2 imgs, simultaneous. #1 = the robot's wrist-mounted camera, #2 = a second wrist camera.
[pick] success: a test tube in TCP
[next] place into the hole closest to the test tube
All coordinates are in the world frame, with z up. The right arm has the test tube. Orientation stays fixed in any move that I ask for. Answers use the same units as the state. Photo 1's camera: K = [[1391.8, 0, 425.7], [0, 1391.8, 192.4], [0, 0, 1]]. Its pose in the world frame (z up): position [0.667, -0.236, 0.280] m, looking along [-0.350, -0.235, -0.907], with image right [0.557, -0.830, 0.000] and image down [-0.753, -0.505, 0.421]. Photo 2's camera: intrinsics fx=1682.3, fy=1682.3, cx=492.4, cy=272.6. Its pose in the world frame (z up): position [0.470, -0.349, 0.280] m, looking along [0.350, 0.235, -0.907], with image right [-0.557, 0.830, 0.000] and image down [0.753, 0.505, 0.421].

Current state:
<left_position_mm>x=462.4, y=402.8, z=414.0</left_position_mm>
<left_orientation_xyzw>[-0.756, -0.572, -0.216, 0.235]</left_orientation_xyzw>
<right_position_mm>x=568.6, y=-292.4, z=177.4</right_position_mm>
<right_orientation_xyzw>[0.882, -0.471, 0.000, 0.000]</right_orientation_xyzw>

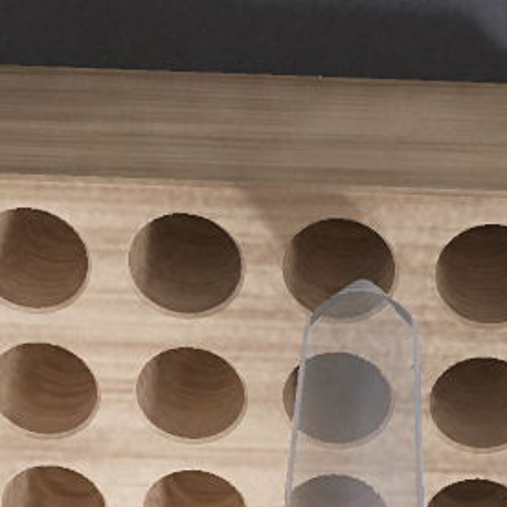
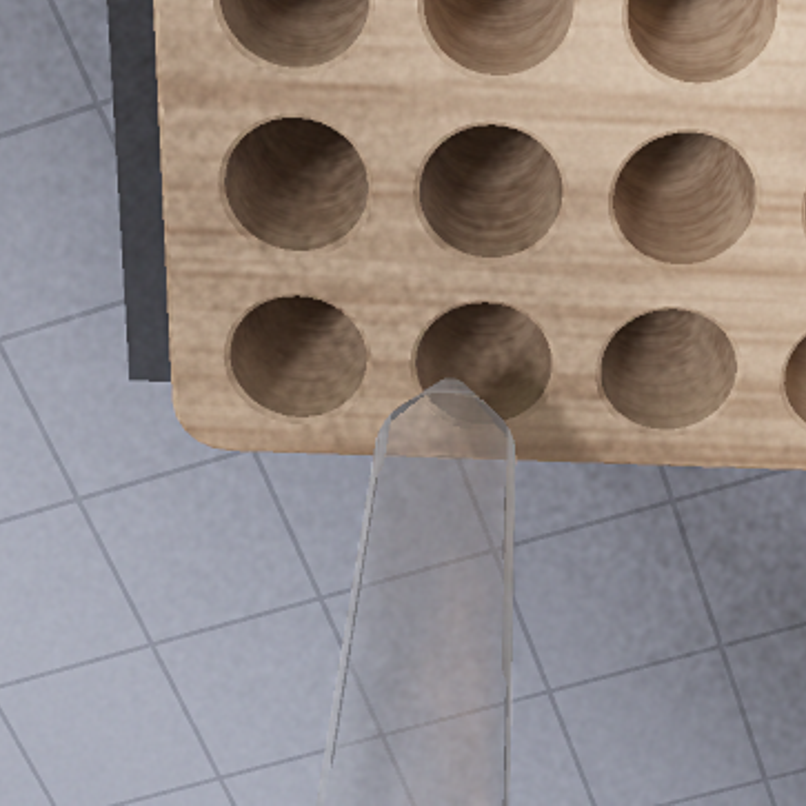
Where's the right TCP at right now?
x=568.6, y=-292.4, z=177.4

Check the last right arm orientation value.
[0.882, -0.471, 0.000, 0.000]
